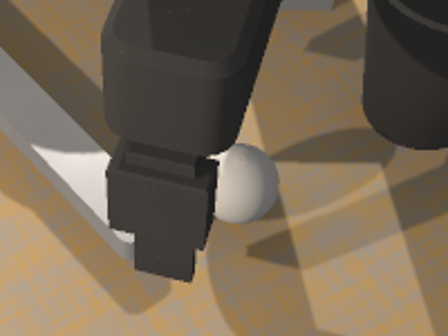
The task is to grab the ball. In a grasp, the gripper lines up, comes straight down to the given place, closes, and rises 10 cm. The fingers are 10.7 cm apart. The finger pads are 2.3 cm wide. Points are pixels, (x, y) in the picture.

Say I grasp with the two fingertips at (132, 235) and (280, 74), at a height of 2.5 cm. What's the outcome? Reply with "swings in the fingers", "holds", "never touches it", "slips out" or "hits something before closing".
slips out
